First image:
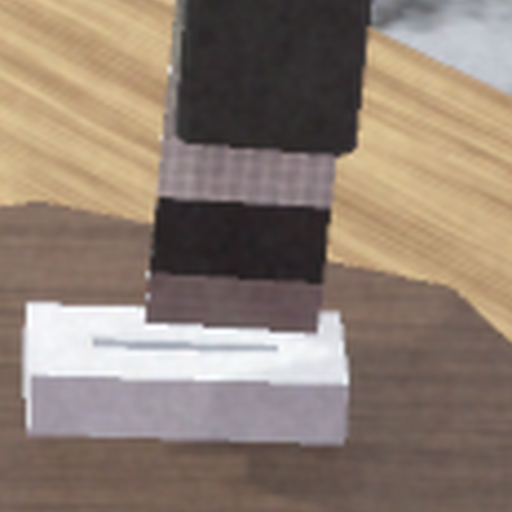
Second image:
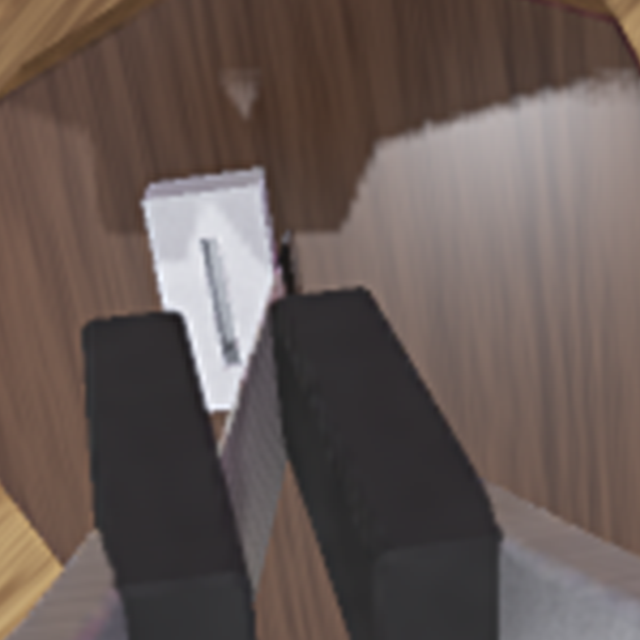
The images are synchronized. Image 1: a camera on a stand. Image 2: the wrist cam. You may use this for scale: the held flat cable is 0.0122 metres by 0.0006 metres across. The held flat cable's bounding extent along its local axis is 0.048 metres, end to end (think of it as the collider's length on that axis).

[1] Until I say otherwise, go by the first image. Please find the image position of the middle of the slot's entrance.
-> [185, 343]
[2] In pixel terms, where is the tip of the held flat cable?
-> [230, 327]
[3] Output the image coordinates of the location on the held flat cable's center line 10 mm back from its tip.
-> [243, 201]
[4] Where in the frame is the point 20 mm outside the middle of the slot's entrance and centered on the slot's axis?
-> [199, 100]
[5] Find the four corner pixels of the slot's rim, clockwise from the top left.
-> [93, 335], [277, 341], [278, 351], [94, 346]
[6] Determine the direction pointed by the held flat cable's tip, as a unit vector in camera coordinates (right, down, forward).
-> [-0.01, 0.92, 0.40]
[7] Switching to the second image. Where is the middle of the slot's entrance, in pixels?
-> [220, 303]
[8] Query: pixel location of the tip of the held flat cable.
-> [299, 292]
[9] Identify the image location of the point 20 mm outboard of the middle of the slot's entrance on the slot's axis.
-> [198, 398]
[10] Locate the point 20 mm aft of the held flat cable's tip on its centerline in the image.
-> [275, 384]
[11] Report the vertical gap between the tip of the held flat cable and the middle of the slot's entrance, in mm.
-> 6
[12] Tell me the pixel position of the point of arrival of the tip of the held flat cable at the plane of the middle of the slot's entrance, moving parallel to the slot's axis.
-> [302, 268]
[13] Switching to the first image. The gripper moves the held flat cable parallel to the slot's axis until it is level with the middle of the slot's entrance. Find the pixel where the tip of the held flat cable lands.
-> [226, 398]
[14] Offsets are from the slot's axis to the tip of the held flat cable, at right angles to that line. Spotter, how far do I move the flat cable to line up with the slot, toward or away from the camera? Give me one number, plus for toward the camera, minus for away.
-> -8 mm
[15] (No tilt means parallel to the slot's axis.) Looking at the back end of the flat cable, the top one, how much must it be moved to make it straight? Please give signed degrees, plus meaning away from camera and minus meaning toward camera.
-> -3°
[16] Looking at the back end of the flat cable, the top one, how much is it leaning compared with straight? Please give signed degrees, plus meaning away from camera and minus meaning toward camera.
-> +3°
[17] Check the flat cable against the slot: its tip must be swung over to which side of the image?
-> Right
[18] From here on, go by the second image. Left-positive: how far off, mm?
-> -7 mm
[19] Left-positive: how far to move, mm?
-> 7 mm
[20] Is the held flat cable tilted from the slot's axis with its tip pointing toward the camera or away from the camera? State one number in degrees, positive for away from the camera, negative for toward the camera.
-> 1
